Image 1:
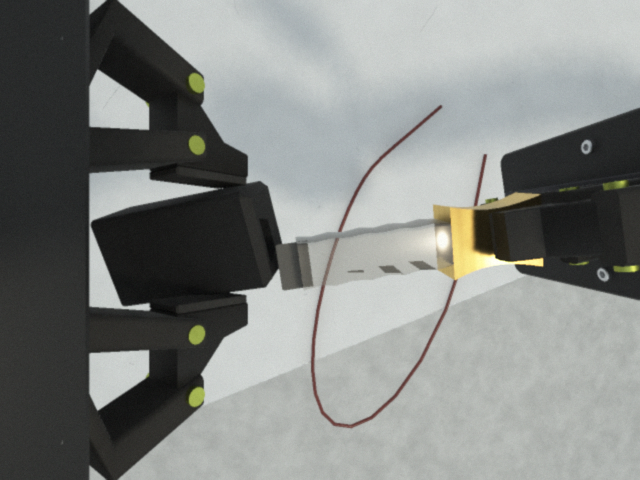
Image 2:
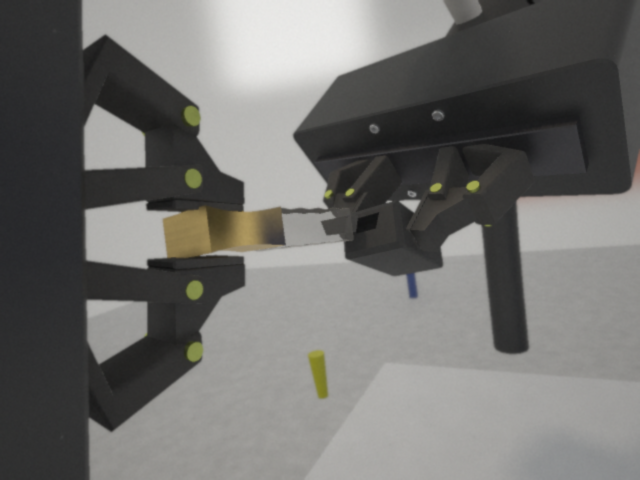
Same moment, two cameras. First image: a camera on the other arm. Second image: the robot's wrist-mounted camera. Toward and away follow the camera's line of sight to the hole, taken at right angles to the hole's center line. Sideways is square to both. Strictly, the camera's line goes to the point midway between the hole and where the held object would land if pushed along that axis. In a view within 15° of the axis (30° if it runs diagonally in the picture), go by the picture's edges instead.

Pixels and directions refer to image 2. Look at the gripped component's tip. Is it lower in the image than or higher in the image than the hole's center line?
Lower
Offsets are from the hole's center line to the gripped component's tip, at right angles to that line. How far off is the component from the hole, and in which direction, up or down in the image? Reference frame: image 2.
4.3 mm down
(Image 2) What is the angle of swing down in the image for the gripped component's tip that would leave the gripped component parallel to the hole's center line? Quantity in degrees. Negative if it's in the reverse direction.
16
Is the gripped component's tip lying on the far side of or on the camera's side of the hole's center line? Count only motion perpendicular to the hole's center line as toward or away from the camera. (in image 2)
Far side
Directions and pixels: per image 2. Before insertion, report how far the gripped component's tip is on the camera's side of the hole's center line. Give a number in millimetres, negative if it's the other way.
-7.2
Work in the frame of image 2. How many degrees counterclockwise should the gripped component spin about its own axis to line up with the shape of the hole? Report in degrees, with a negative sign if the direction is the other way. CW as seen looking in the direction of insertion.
6
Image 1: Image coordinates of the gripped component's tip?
[278, 265]
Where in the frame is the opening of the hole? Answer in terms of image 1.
[268, 237]
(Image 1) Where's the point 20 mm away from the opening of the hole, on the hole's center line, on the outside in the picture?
[337, 226]
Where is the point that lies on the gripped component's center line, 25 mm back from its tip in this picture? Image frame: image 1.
[364, 252]
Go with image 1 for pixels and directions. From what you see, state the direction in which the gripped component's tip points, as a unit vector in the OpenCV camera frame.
[-0.99, 0.14, -0.08]
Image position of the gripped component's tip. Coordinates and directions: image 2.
[346, 225]
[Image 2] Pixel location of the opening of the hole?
[365, 223]
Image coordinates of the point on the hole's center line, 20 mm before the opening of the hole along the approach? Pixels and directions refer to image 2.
[338, 209]
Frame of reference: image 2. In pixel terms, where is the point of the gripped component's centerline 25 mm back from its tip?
[308, 227]
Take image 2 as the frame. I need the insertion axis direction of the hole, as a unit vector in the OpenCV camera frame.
[0.58, 0.23, 0.78]
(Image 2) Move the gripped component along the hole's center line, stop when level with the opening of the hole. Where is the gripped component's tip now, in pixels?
[348, 226]
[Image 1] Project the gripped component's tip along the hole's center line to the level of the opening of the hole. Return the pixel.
[274, 266]
